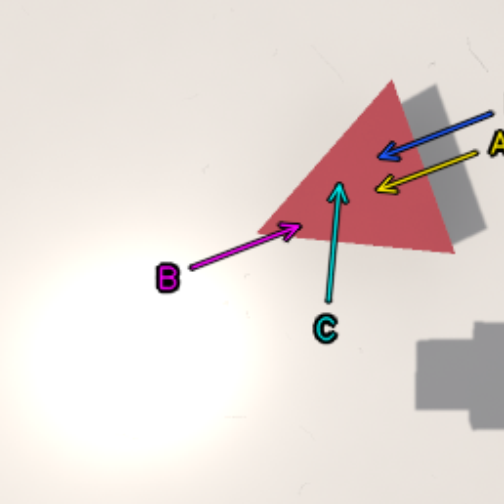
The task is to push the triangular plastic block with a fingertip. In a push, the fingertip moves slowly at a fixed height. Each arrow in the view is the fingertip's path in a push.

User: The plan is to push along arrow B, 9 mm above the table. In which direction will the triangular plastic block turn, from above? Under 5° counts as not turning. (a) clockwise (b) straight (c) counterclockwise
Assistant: b
